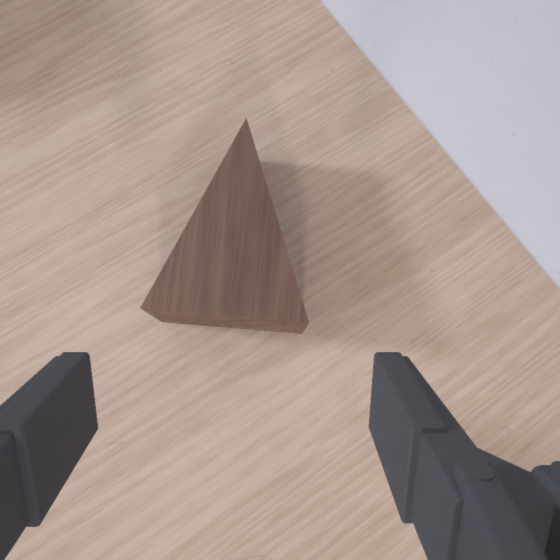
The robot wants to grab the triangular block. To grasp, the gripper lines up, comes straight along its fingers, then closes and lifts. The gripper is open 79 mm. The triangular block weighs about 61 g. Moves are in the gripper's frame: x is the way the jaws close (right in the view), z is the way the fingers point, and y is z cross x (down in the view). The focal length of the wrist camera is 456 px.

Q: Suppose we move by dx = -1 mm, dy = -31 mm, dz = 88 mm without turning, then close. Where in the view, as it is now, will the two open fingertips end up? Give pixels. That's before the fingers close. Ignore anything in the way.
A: (156, 229) and (332, 230)

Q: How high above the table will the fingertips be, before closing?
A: 14 mm

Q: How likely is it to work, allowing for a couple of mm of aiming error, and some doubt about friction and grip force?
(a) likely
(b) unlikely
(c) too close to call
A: a
